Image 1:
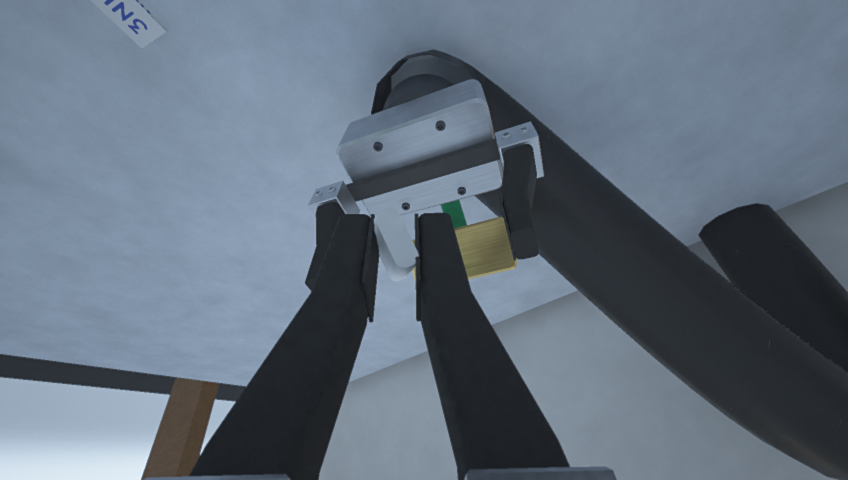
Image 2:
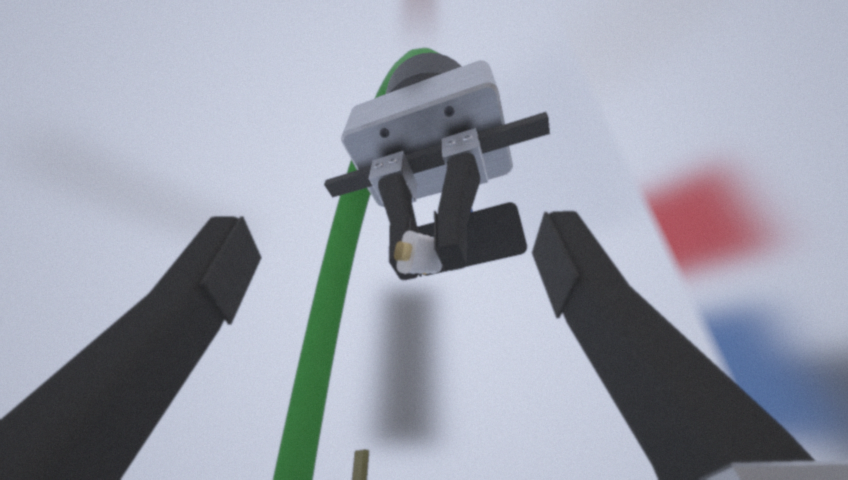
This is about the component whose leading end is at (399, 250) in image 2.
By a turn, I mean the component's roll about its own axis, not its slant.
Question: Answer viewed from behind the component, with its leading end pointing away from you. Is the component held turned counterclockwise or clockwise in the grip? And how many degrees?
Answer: counterclockwise, 25 deg
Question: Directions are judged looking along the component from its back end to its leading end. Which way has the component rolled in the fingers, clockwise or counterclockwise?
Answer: counterclockwise
